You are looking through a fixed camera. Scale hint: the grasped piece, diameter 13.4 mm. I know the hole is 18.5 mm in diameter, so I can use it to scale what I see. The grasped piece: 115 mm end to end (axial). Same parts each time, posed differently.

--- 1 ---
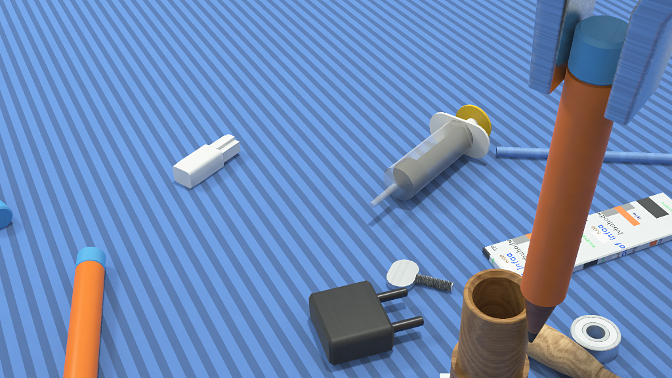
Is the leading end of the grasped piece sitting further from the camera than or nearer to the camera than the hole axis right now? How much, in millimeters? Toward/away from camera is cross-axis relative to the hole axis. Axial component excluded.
19.8 mm nearer
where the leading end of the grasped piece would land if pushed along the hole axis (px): (529, 347)

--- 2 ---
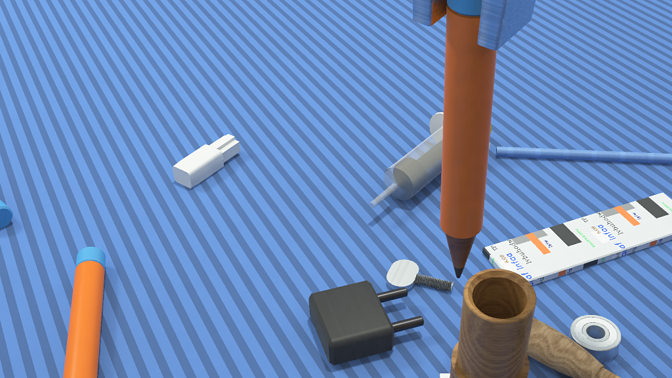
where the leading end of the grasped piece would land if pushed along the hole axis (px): (457, 290)

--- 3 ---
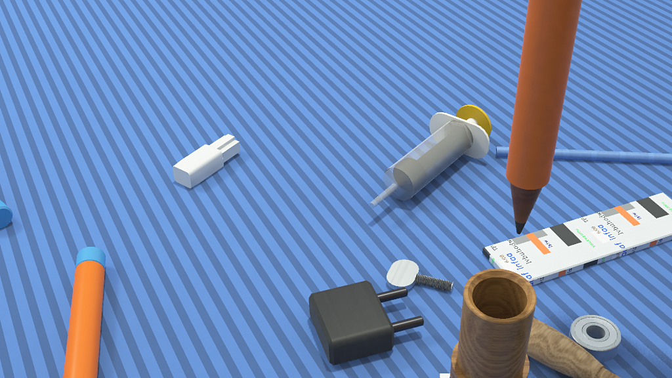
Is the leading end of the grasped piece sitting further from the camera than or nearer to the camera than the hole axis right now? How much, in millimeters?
8.8 mm further
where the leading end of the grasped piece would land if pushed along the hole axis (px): (511, 277)
